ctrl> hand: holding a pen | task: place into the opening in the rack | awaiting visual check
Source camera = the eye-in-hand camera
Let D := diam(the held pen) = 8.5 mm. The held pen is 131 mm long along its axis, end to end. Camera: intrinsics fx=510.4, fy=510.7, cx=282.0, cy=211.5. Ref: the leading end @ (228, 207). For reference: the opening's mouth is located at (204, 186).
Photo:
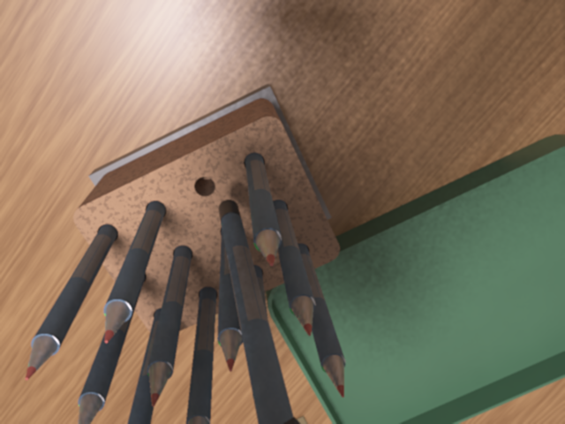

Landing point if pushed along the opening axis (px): (228, 188)
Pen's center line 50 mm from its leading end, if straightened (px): (227, 260)
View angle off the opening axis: 18 degrees
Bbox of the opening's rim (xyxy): [194, 176, 215, 196]

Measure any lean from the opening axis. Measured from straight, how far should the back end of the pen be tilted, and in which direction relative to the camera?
6°, toward the camera

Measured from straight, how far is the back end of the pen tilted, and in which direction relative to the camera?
6°, away from the camera
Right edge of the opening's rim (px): (215, 187)
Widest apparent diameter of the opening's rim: 21 px
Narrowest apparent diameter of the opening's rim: 20 px

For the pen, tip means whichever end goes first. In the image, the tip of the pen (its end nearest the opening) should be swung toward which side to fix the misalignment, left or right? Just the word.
right

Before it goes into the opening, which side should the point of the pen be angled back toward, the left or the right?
It should be angled back toward the right.
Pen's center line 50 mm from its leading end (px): (243, 275)
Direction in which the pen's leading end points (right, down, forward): [-0.19, -0.46, 0.86]
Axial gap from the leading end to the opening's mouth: 26 mm
